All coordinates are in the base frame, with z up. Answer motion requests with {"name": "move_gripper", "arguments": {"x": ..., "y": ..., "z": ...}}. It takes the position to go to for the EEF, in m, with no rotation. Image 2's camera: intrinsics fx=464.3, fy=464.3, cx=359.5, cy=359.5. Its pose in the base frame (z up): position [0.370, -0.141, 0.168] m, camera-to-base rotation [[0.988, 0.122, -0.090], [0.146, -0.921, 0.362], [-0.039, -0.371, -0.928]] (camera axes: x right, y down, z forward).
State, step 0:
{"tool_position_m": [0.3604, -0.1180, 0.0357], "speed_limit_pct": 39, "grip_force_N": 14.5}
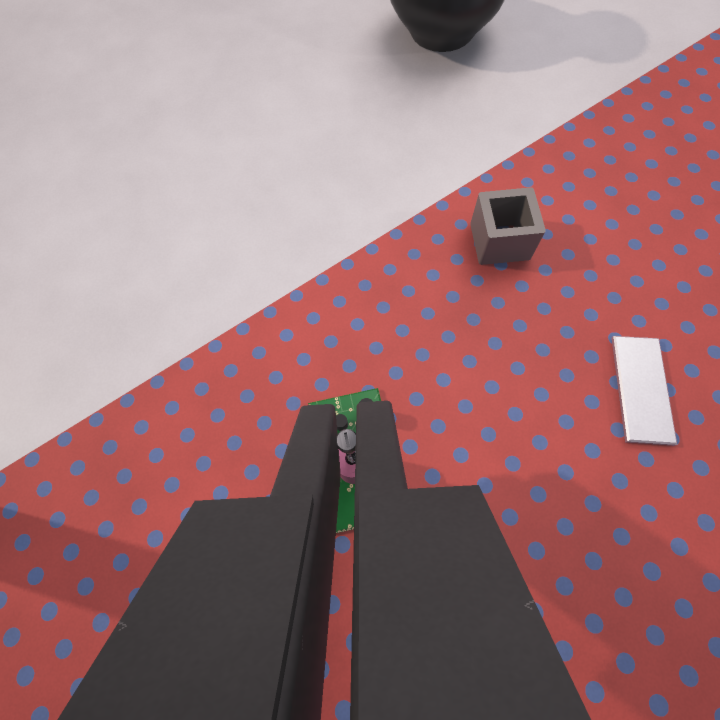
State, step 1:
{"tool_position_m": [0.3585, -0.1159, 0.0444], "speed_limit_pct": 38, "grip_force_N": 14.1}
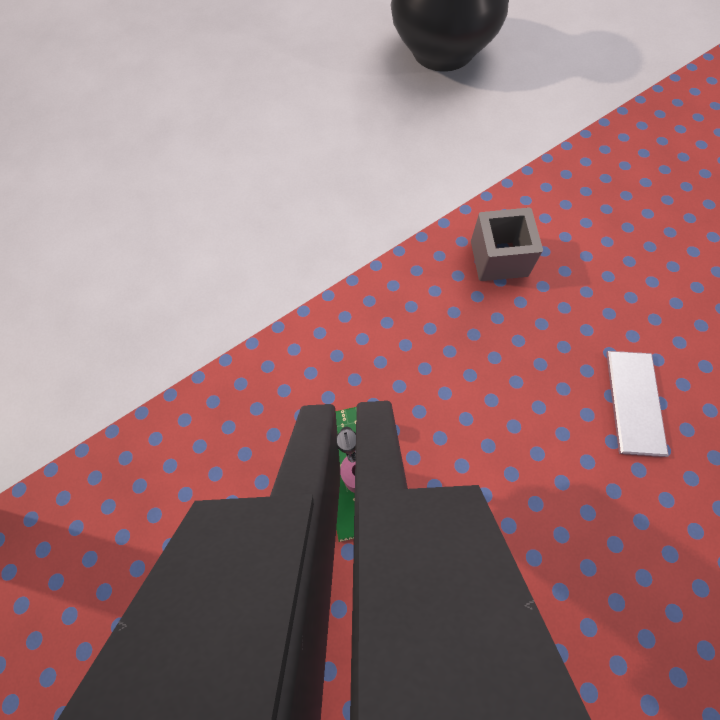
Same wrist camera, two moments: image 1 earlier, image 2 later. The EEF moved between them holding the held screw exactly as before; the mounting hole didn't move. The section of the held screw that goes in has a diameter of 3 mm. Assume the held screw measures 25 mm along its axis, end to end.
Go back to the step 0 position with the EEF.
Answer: {"name": "move_gripper", "arguments": {"x": 0.3604, "y": -0.1180, "z": 0.0357}}

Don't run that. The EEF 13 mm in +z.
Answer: {"name": "move_gripper", "arguments": {"x": 0.3585, "y": -0.1159, "z": 0.0574}}

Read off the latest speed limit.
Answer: 38%
